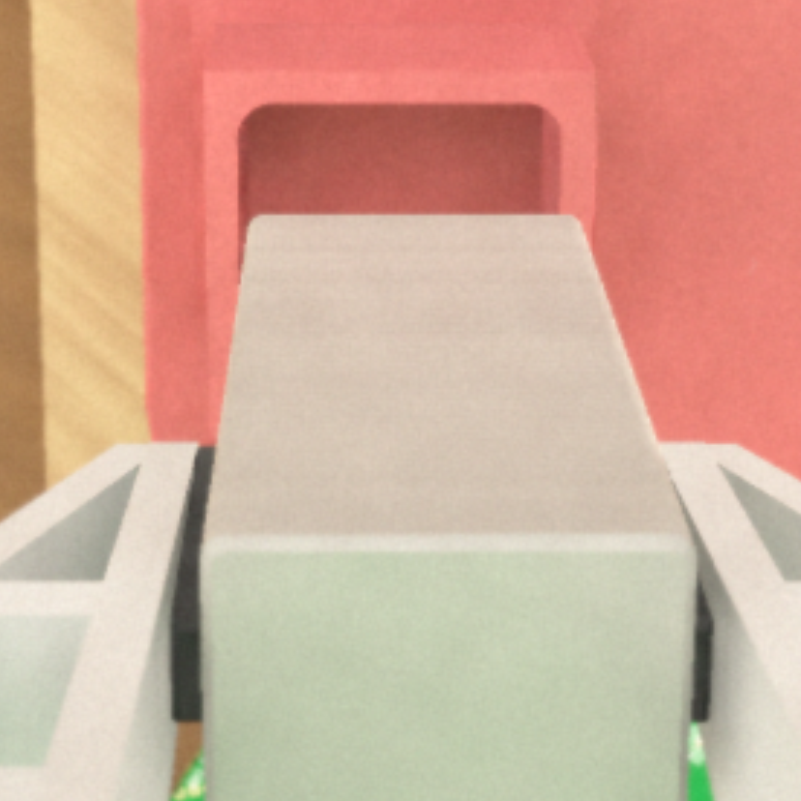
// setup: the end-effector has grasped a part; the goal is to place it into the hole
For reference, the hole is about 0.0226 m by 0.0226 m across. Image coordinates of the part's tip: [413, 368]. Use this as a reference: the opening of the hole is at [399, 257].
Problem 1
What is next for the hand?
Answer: Shift the part 1.1 mm farther from the camera. Then guide it straight in.

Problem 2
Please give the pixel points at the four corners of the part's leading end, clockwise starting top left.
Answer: [256, 219], [573, 219], [566, 512], [259, 512]

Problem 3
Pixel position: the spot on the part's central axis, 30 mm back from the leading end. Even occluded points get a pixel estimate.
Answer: [436, 641]

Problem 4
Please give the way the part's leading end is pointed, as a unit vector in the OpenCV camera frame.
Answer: [0.00, -0.20, 0.98]

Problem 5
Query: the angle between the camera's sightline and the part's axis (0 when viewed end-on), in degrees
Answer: 23.4 degrees

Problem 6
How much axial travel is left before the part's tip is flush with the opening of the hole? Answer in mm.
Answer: 22.0 mm

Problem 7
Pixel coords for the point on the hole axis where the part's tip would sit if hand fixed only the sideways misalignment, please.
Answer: [408, 386]

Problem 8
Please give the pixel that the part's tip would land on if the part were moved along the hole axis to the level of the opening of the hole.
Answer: [403, 242]
